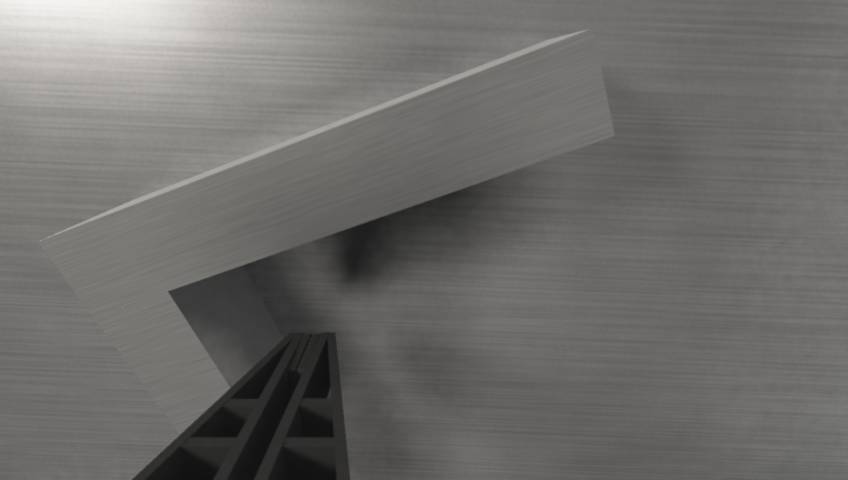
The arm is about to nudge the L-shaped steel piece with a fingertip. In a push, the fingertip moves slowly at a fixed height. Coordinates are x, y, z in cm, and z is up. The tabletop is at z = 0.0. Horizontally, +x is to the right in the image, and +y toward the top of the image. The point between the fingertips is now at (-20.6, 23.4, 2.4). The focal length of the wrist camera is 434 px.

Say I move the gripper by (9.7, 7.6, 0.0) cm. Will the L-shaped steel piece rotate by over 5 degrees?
No.

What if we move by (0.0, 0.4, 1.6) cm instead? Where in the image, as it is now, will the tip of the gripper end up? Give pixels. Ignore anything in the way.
(295, 383)
